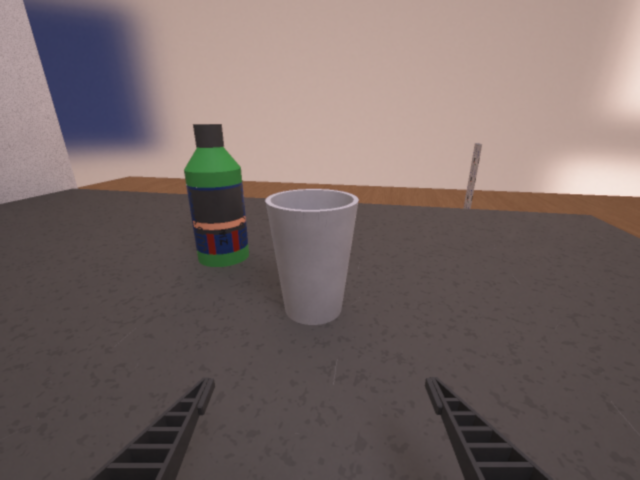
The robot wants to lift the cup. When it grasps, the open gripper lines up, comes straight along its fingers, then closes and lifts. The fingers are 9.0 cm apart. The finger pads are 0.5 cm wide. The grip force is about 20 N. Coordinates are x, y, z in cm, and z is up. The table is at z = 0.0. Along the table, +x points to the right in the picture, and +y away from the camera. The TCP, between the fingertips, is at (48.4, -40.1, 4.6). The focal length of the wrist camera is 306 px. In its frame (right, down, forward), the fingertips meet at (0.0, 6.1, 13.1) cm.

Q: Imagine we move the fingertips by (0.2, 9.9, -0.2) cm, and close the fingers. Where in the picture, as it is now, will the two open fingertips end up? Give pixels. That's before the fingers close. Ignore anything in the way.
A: (261, 276) and (384, 275)

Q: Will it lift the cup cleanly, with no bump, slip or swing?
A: No.

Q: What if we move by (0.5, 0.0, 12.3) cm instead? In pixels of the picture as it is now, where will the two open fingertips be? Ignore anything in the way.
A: (175, 50) and (494, 50)

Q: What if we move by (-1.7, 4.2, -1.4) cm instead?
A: (212, 342) and (369, 342)

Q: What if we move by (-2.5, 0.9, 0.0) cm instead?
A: (166, 366) and (364, 366)

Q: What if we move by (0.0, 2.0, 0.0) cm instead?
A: (227, 349) and (412, 349)
